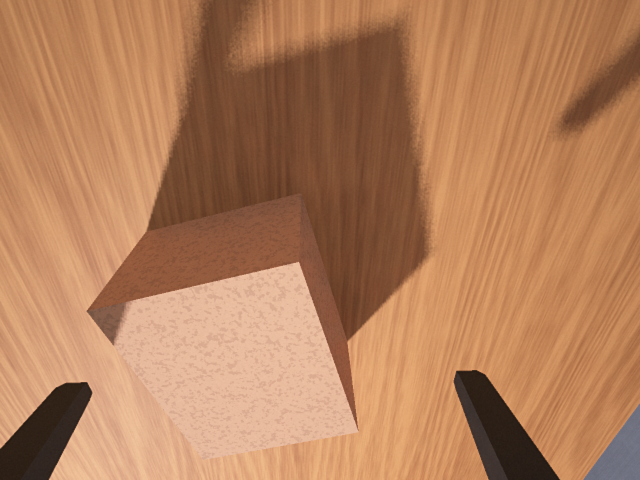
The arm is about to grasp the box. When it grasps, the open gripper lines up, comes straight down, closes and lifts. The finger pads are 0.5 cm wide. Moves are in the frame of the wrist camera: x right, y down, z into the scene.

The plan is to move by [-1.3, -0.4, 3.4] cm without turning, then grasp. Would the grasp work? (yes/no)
yes

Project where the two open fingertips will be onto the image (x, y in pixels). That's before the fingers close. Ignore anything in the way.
[114, 333] and [379, 326]
